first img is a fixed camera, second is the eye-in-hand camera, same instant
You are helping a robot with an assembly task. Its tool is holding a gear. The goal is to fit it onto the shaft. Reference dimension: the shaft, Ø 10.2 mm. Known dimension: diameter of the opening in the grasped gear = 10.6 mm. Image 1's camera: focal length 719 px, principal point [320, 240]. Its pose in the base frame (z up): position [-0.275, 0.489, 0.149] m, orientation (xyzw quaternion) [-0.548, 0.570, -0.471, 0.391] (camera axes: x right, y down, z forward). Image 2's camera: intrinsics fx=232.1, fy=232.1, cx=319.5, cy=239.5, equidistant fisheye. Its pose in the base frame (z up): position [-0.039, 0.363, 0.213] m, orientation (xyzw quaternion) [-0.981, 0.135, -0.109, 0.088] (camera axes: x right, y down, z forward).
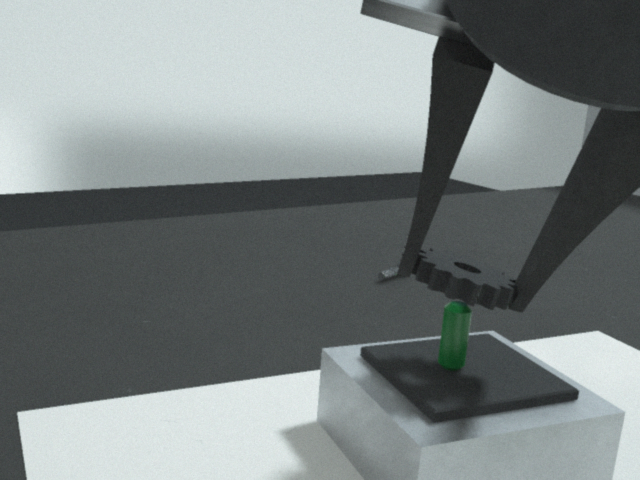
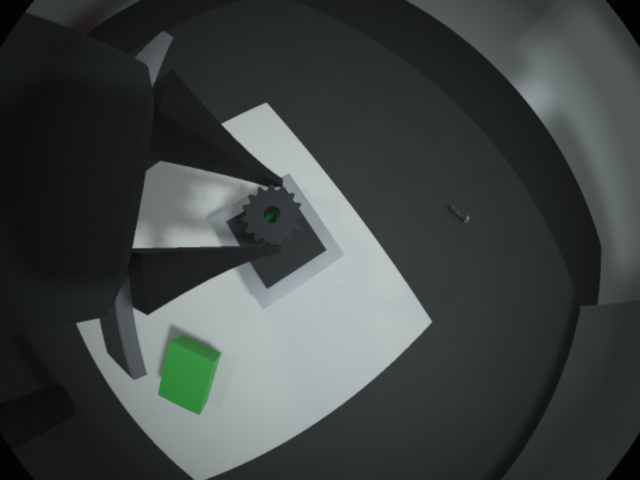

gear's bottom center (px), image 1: [460, 287]
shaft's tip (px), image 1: [458, 303]
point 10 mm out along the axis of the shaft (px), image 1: [462, 277]
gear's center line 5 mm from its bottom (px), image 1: [464, 275]
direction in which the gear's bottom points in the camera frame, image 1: [-0.27, 0.93, 0.26]
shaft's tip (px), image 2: [272, 218]
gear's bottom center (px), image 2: [272, 215]
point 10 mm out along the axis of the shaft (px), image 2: [271, 214]
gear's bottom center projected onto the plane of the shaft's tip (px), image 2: [272, 218]
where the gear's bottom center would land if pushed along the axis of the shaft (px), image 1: [458, 303]

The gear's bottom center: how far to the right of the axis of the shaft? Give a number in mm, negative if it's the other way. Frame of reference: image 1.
-0.1

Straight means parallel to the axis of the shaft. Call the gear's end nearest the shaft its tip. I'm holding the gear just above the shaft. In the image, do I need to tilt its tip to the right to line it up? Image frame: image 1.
Yes

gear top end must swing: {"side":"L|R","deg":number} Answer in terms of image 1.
{"side":"L","deg":12}

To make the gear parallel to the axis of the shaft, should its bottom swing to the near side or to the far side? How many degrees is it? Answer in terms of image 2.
near side, 12 degrees

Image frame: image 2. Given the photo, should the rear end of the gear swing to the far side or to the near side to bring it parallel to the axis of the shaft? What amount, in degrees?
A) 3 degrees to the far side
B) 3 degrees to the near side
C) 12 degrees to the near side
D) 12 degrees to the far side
D
